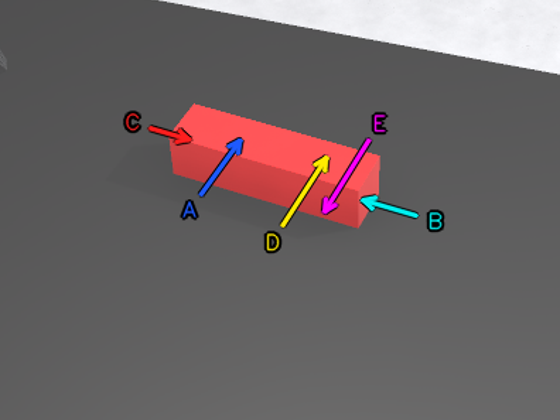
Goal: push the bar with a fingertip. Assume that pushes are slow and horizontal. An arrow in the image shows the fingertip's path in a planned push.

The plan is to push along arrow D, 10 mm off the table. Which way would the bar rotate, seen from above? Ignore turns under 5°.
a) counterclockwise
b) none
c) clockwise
a
